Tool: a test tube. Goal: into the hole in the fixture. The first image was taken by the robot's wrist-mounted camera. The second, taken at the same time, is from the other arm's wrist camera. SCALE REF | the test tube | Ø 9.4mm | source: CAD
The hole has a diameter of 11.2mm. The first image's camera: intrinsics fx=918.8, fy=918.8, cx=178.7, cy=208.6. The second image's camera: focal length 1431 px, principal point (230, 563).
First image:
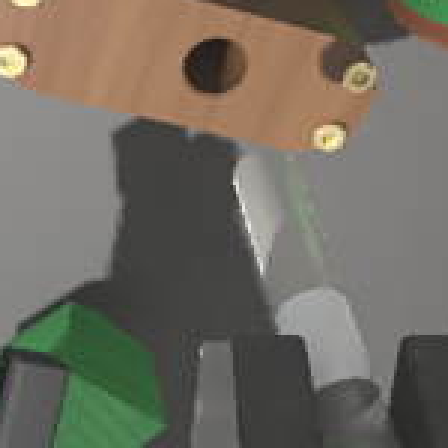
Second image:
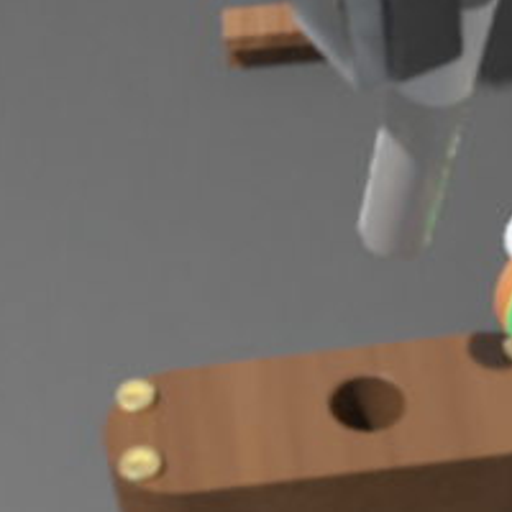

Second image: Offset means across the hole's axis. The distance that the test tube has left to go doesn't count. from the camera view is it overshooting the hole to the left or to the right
to the right
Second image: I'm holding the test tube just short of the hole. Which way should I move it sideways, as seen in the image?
Left.
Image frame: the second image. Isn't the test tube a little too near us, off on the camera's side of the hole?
No
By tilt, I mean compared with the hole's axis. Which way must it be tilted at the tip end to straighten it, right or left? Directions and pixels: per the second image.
right
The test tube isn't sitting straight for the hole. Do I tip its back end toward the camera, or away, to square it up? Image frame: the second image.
Away
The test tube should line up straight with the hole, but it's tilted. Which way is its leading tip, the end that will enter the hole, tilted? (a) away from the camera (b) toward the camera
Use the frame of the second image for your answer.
a
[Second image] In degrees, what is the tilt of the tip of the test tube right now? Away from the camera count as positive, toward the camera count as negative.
+5°
